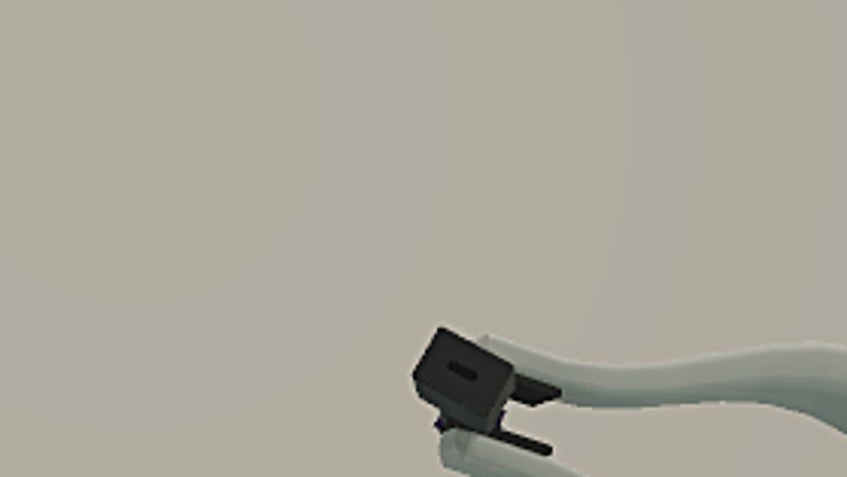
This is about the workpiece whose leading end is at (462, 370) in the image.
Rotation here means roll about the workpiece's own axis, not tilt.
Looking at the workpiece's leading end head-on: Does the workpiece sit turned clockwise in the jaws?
yes

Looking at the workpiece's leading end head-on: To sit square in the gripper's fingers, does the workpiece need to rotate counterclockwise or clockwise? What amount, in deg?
counterclockwise, 18 degrees
